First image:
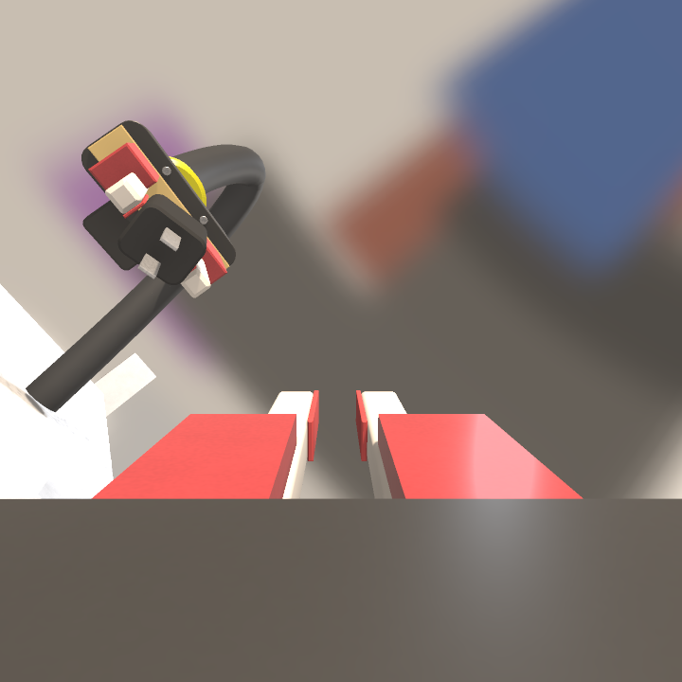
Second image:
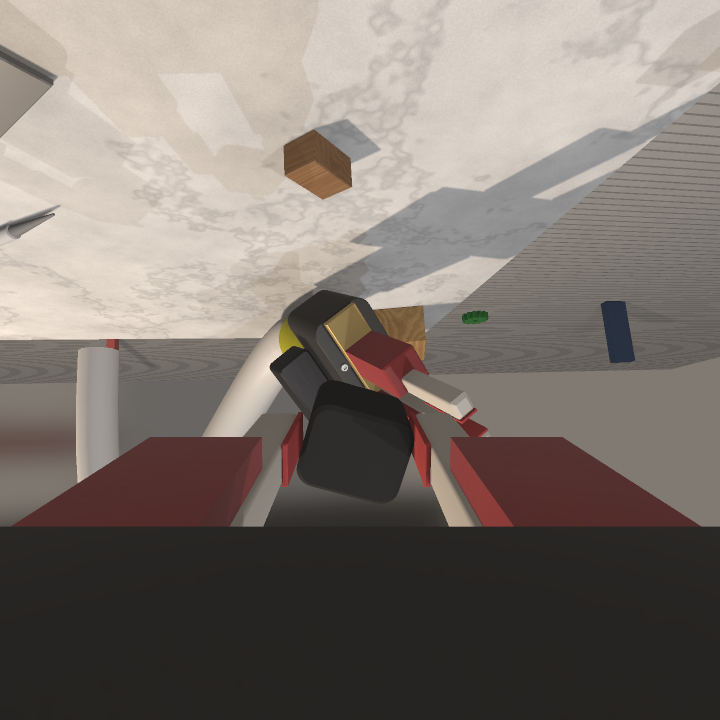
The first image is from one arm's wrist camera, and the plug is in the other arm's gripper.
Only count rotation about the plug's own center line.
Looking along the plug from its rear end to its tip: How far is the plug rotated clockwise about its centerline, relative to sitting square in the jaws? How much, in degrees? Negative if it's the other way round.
16
